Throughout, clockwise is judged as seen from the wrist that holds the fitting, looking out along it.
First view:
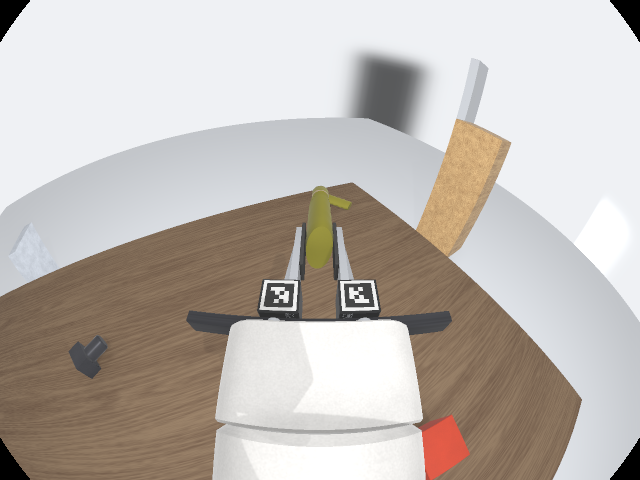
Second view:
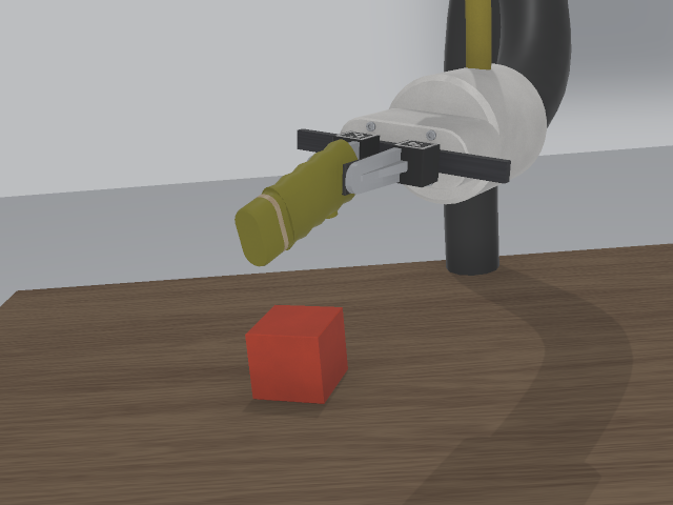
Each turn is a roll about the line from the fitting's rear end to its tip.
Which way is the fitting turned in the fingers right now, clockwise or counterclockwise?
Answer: Clockwise
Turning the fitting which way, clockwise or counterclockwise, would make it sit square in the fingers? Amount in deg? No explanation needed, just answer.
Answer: Counterclockwise, 7°
